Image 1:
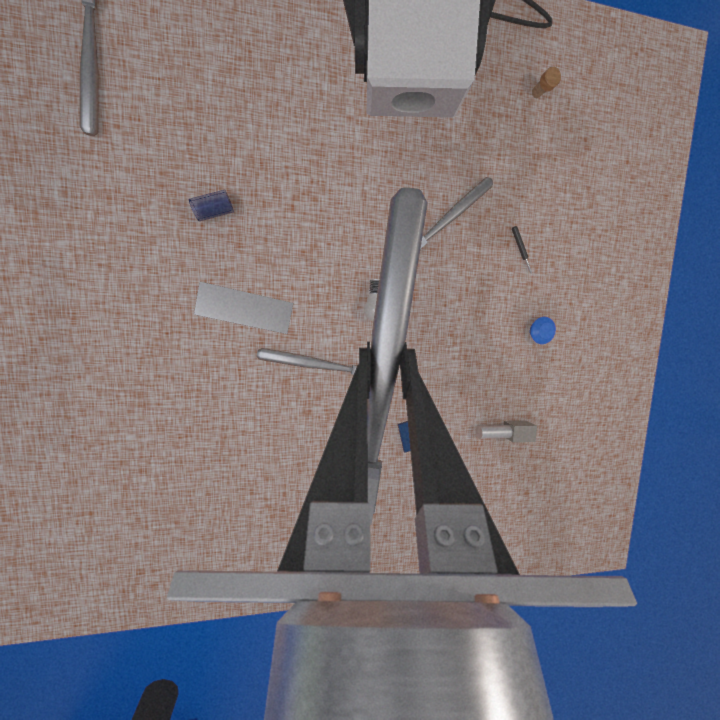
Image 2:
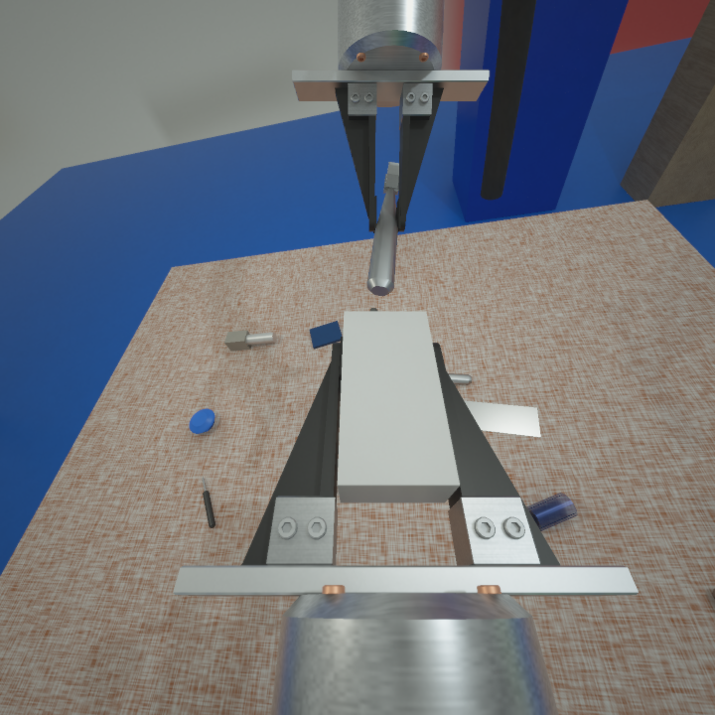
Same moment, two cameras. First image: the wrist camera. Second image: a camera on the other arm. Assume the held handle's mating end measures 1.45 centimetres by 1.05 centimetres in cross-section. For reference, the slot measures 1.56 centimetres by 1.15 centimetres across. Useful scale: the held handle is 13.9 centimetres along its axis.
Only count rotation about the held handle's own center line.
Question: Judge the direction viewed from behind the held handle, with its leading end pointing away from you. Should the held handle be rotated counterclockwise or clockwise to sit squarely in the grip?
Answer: Clockwise
